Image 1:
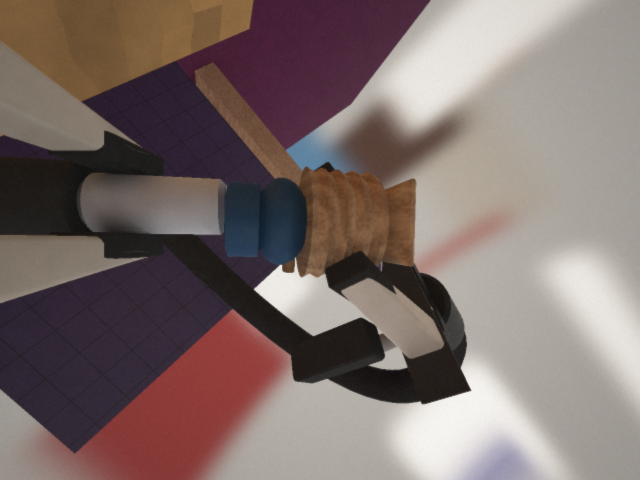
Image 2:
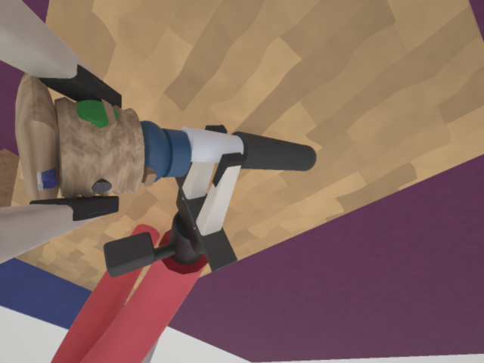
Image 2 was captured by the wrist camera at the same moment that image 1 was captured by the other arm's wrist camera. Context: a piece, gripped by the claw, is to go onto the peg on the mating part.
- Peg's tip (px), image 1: [226, 207]
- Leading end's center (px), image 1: [229, 219]
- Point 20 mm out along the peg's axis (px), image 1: [279, 208]
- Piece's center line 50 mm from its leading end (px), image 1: [357, 225]
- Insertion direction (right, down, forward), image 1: [-0.97, 0.00, -0.24]
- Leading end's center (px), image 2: [180, 153]
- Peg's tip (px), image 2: [181, 143]
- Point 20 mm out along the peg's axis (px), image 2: [146, 139]
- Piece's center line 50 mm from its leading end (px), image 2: [70, 149]
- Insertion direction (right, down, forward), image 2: [0.72, -0.02, 0.69]
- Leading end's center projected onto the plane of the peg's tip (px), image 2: [181, 154]
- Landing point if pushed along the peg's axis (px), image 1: [225, 219]

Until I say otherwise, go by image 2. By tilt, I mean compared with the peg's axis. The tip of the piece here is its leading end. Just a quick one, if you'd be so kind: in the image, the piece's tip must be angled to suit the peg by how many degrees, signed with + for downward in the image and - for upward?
+2.4°

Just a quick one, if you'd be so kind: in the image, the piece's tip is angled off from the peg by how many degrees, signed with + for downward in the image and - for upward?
-2.4°

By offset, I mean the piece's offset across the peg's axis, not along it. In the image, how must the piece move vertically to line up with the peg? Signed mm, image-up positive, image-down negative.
+6.2 mm

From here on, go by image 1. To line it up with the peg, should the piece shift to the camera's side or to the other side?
the other side

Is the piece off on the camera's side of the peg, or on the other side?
the camera's side

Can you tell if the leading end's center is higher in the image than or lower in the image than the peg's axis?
Lower

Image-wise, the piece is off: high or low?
Low
